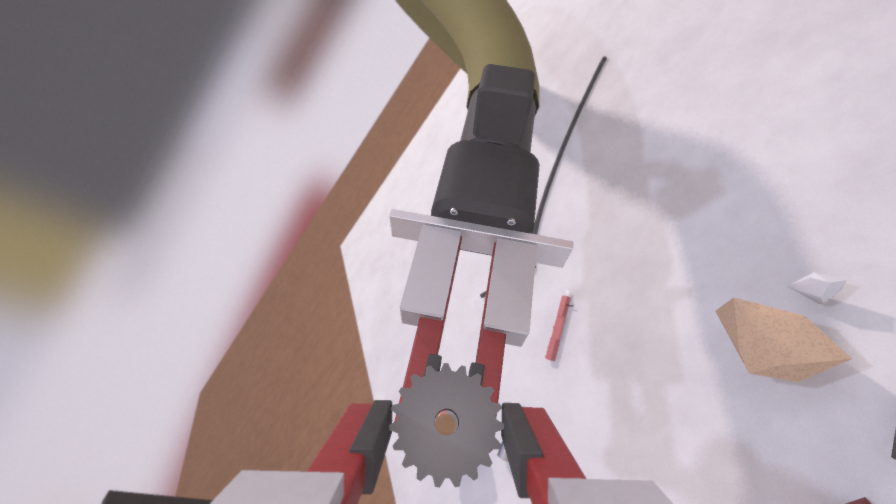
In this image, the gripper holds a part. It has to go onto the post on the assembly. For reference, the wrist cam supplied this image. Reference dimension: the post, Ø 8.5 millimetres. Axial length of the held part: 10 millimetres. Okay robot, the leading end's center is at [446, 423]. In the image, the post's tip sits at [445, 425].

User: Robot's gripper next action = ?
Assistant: Swing the part's back end 4° toward the bottom of the picture, pivoting on its leading end. Move the part 1 mm to the left and 1 mm toward the bottom of the picture. Then guide it straight on.
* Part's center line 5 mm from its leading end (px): [446, 422]
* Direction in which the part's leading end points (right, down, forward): [0.00, 0.44, 0.90]
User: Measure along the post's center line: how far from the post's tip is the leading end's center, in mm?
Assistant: Can't tell exactly from nearly end-on: probably 10 to 29 mm. A look from the side would help.
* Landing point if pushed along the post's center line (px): [446, 421]
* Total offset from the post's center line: 1 mm
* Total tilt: 4°
